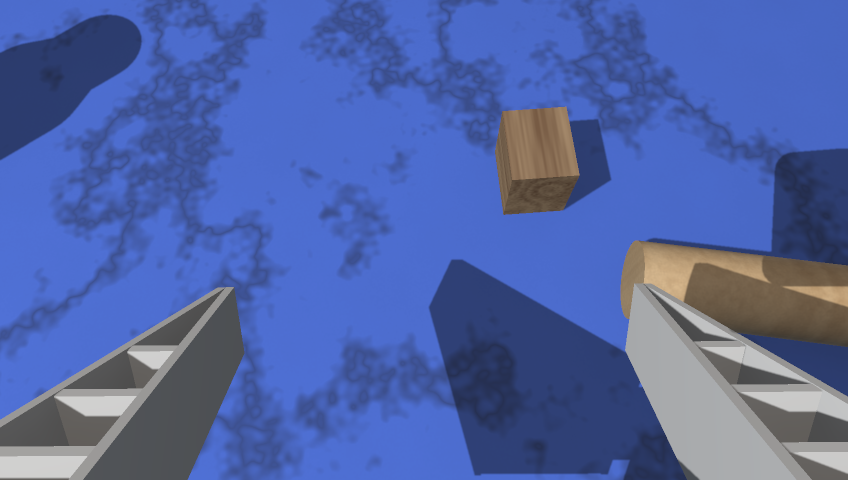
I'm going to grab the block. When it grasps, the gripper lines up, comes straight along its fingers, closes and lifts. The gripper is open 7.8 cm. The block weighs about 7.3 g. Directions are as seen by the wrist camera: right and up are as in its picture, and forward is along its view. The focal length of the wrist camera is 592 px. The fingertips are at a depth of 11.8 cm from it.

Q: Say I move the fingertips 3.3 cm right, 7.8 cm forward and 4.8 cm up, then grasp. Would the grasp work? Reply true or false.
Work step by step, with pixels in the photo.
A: Open fingertips: [411, 145] and [647, 142]
Their height above the table: 1.1 cm
Way in: clear.
The fingers overlap it by 2.5 cm from their tips.
Width at the pads: 1.9 cm
Once gripped, the pads press on it head-on.
Weight: about 7.3 g
Center of mass: [533, 162]
The pads can hold that.
Answer: true
